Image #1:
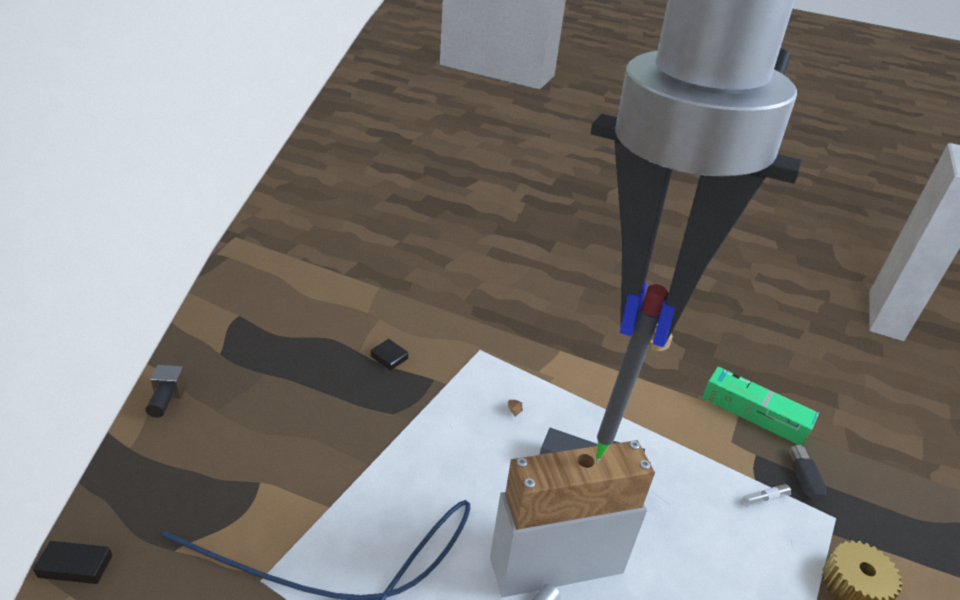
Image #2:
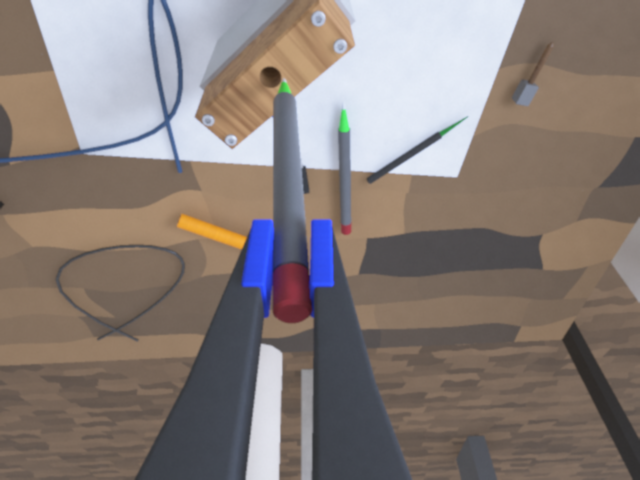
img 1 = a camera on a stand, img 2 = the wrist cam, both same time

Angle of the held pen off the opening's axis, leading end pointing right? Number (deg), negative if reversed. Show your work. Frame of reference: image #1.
Leading end at (596, 463)
50 mm back along its center line: (614, 411)
If it were straight, that would be at (611, 409)
The difference has a component of 3.7 px right
At about 1.73 px/mm, that's 3.7 / 1.73 = 2.1 mm
Its back end leans asin(2.1 / 50) = 2° that way, so its leading end points left
Final answer: -2
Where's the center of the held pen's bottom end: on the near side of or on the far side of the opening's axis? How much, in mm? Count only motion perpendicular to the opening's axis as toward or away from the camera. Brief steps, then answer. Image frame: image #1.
Image #1: leading end at (596, 463), opening at (585, 460)
Image #2: leading end at (283, 79), opening at (270, 77)
Let g be the gap along the axis, d the offset away from image #1's camera, and s the offset to the right in image #1
s ≈ 6.7 mm
In image #1 it looks 0.5 mm out along the axis: 0.66 g + 0.75 d - 0.01 s = 0.5
In image #2 it looks -0.3 mm out along the axis: 0.4 g - 0.87 d - 0.29 s = -0.3
Solving: g = 2.0 mm, d = -1.0 mm
Final answer: 1.0 mm to the near side
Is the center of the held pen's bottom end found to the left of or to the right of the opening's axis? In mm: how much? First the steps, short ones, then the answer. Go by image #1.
Leading end at (596, 463), opening at (585, 460)
Gap along the axis ≈ 2.0 mm
Pushed straight in, it lands at (595, 465)
Its miss has a component of 10.8 px right
Scale that way ≈ 1.6 px/mm
Offset = 10.8 / 1.6 = 6.8 mm
Final answer: 6.8 mm right
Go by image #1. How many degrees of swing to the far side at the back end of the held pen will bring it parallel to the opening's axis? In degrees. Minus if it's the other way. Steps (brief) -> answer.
Leading end at (596, 463)
50 mm back along its center line: (614, 411)
If it were straight, that would be at (611, 409)
The difference has a component of 1.1 px to the near side
At about 1.19 px/mm, that's 1.1 / 1.19 = 0.9 mm
Its back end leans asin(0.9 / 50) = 1° that way, so its leading end points to the far side
Final answer: 1
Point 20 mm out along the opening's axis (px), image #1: (591, 440)
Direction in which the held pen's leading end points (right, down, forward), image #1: [-0.11, 0.76, 0.64]
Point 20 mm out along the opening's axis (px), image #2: (268, 95)
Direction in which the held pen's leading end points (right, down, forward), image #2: [-0.08, -0.70, 0.71]
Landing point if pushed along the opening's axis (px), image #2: (284, 77)
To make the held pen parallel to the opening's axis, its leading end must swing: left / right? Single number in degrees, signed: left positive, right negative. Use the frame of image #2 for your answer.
-3
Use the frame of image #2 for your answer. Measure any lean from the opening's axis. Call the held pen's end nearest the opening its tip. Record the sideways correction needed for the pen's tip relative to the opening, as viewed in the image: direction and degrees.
Right, 3°
